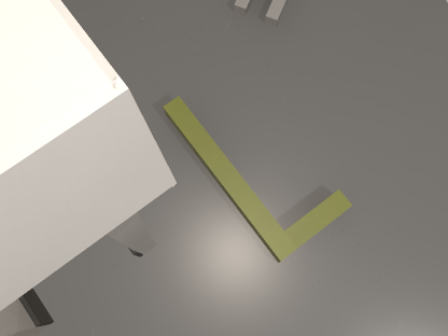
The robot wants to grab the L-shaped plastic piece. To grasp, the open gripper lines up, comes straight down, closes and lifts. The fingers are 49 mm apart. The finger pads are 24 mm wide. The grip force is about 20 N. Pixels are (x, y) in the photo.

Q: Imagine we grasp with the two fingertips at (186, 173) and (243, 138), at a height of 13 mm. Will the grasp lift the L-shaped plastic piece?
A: Yes
